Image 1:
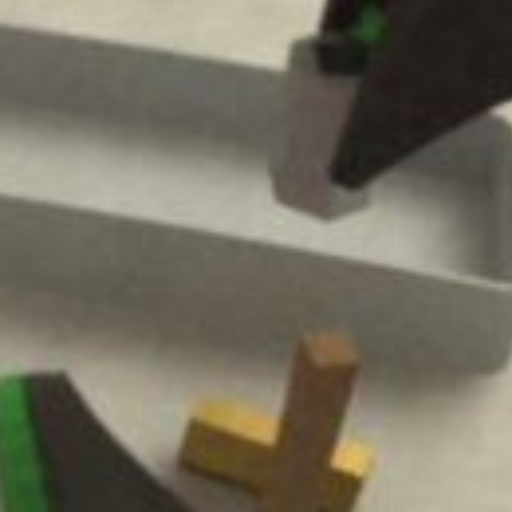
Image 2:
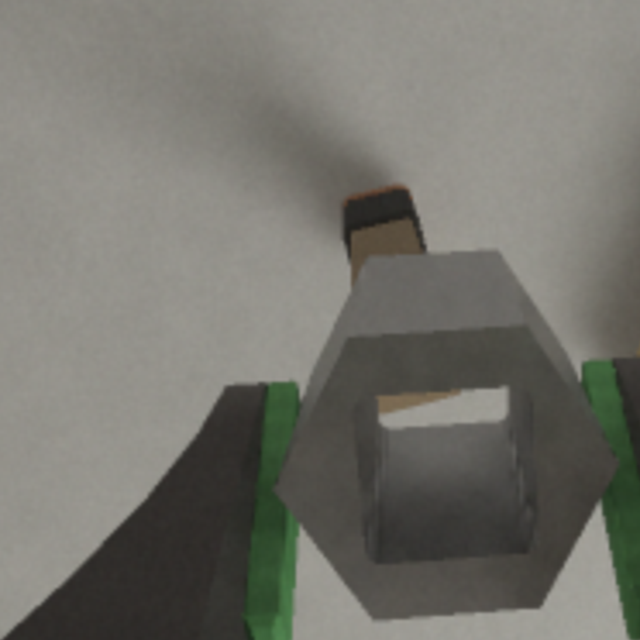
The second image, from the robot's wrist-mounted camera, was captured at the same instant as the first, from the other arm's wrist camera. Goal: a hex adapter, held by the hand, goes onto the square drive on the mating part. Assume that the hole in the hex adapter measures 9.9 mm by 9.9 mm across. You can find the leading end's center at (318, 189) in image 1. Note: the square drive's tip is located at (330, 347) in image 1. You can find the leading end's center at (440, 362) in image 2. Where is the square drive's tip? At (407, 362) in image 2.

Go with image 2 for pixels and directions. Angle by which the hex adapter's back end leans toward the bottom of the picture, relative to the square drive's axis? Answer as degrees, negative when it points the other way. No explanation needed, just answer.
-0.4
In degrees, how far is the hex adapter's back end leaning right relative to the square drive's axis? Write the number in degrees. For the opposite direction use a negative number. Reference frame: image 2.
-3.1
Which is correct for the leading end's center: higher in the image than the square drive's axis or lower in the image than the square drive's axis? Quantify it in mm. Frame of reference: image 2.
higher, 8.9 mm
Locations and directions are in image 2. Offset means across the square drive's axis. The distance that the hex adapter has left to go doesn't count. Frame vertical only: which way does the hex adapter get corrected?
Toward the bottom
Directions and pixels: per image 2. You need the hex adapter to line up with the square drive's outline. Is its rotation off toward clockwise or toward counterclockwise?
It's off toward clockwise.
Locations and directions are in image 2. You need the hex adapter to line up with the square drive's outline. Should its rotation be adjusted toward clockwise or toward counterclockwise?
It should be adjusted toward counterclockwise.
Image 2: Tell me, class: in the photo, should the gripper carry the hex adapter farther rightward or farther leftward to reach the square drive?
It should carry it farther leftward.
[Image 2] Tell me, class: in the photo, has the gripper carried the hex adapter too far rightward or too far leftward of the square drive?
It has carried it too far rightward.
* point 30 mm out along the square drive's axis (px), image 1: (362, 219)
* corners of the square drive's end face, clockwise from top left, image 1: (299, 333), (344, 330), (361, 362), (315, 366)
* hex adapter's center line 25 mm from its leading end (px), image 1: (343, 68)
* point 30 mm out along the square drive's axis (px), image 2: (424, 454)
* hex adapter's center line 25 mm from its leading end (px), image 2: (447, 467)
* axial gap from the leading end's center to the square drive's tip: 34.7 mm
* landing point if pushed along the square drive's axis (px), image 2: (416, 277)
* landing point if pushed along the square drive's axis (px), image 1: (284, 340)
